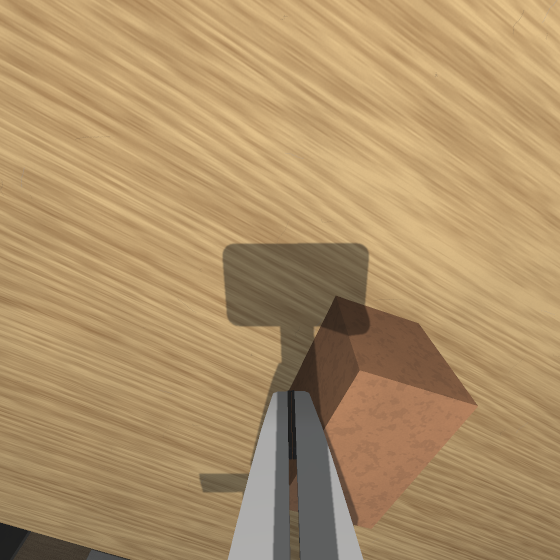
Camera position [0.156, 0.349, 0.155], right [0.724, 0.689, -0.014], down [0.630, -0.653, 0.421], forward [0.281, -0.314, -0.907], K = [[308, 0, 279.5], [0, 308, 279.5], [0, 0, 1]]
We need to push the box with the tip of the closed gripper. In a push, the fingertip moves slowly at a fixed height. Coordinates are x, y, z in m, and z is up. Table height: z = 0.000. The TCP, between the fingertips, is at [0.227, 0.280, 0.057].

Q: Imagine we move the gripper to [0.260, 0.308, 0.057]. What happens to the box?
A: It slides, and turns clockwise by about 30° (seen from above).
